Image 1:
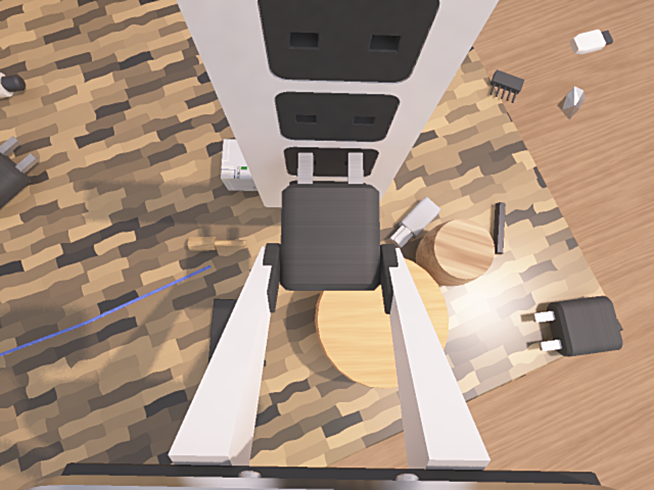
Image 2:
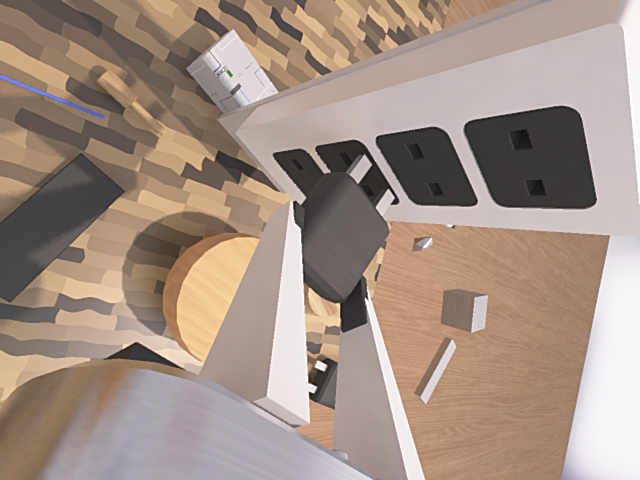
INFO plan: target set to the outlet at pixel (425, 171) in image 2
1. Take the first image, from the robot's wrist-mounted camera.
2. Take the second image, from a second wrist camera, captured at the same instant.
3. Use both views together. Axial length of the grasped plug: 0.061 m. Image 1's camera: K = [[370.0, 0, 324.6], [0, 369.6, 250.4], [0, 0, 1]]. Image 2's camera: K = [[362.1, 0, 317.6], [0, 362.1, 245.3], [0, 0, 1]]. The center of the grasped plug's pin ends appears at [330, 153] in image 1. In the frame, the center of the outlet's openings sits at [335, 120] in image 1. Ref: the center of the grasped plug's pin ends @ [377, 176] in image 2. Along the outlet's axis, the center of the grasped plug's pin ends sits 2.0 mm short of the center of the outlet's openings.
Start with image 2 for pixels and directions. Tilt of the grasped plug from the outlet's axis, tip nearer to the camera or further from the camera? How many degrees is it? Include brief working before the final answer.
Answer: If it were straight, the grasped plug would be seen about 56° from end-on
It's seen about 59° from end-on
Its tail end leans 59 - 56 = 3° further from the camera, so its tip points nearer to the camera
Answer: 3 degrees nearer
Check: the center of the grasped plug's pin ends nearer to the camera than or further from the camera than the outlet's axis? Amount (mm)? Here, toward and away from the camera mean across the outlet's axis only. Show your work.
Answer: Image 2: tip at [377, 176], outlet at [425, 171]
Image 1: tip at [330, 153], outlet at [335, 120]
Let g be the gap along the axis, d the offset away from image 2's camera, and s the offset to the right in image 2
s ≈ -16.9 mm
In image 2 it looks 12.2 mm out along the axis: 0.79 g + 0.62 d + 0.04 s = 12.2
In image 1 it looks -2.0 mm across the axis (right is positive): 0.62 d + 0.79 s = -2.0
Solving: g = 1.9 mm, d = 18.3 mm
Answer: 18.3 mm further
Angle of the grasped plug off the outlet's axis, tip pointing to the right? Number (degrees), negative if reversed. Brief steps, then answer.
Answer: Tip at [377, 176]
50 mm back along its center line: [319, 259]
If it were straight, that would be at [322, 259]
The difference has a component of 3.4 px to the left
At about 2.31 px/mm, that's 3.4 / 2.31 = 1.5 mm
Its tail end leans asin(1.5 / 50) = 2° that way, so its tip points to the right
Answer: 2
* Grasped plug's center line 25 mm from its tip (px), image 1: [330, 208]
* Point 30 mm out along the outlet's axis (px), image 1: [334, 196]
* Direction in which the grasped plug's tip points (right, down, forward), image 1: [0.00, -0.99, 0.12]
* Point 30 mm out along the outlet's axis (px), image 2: [393, 225]
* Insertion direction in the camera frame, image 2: [0.53, -0.78, 0.34]
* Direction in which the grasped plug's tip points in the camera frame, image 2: [0.56, -0.78, 0.30]
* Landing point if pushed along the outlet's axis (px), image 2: [379, 173]
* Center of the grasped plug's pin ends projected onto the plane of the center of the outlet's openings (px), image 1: [330, 149]
